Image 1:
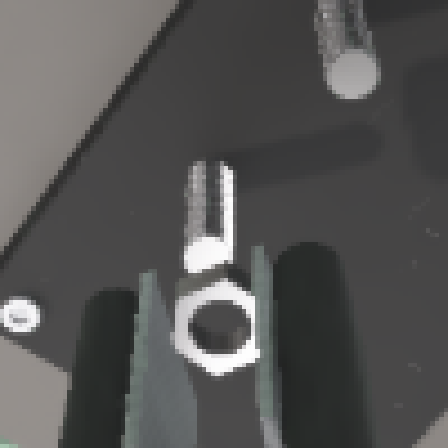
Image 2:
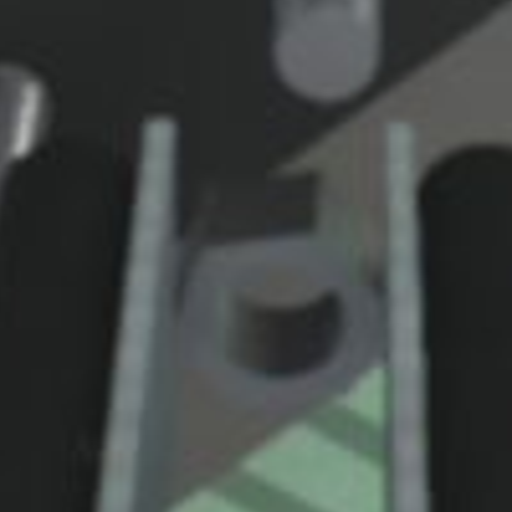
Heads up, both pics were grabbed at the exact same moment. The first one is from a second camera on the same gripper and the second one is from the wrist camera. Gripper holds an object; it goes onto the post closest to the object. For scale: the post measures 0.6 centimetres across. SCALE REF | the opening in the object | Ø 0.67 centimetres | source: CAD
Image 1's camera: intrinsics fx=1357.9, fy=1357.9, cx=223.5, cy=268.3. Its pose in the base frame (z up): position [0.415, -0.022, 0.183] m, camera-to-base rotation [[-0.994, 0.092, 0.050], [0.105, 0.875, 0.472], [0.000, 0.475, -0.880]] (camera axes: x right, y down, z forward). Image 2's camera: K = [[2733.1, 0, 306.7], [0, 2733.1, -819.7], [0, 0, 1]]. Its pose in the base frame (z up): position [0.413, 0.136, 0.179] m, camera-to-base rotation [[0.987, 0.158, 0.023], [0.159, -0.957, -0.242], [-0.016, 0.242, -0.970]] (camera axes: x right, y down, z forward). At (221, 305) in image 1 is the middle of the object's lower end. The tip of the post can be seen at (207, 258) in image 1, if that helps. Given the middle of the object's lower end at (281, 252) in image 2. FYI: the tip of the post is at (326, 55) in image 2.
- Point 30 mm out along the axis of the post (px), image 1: (204, 402)
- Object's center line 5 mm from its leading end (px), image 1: (220, 327)
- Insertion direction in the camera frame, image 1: [0.00, -0.47, 0.88]
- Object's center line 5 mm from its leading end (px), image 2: (278, 320)
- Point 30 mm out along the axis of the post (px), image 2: (320, 421)
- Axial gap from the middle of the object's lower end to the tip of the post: 15 mm
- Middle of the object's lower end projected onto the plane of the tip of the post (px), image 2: (287, 84)
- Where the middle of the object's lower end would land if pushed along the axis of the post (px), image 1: (221, 240)
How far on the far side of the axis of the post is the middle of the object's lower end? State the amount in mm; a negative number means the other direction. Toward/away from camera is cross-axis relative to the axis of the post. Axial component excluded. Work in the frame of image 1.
-2
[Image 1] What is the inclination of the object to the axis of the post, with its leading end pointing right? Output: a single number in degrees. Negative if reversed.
1
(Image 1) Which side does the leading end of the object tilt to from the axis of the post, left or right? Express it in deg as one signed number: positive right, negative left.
1
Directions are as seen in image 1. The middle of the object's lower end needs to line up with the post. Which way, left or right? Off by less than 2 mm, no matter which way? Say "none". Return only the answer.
none
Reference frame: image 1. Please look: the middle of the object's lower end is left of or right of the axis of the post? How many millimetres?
Right, 2 mm
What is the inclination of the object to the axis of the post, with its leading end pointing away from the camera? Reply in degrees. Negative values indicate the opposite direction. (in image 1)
3
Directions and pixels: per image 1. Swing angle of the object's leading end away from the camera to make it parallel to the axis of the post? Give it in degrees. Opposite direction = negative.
-3
